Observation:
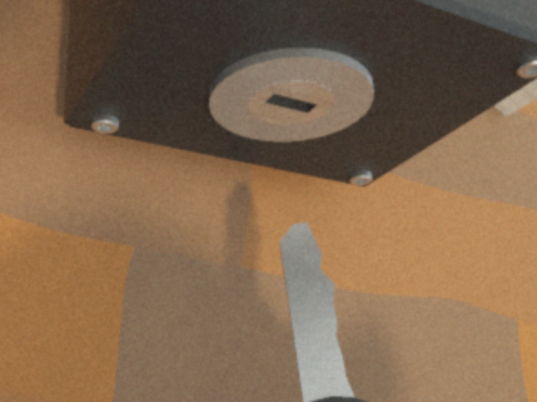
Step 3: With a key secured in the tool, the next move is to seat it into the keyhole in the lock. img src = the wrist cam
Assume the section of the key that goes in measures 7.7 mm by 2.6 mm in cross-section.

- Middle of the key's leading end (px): (300, 227)
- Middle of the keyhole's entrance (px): (291, 103)
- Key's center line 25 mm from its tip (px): (323, 365)
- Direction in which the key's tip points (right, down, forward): [-0.10, -0.81, 0.58]
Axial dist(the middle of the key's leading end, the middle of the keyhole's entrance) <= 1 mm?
No
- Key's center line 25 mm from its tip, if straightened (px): (311, 376)
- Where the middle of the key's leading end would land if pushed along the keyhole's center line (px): (294, 144)
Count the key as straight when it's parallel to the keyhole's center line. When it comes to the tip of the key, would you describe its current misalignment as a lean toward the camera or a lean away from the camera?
Away
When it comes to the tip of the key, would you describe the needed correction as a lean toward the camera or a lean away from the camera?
Toward
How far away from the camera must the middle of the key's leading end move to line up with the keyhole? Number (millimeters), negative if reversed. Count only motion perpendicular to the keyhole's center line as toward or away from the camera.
-14.5
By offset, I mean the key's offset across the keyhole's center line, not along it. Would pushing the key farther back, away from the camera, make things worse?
Yes
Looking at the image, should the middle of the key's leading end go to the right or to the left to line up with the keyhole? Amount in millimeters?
0.0 mm
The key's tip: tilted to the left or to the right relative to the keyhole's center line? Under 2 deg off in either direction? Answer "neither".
Left
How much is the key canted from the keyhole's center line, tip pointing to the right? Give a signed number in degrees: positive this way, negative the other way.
-5
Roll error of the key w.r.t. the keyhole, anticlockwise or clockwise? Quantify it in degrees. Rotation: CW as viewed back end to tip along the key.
Anticlockwise, 30 deg
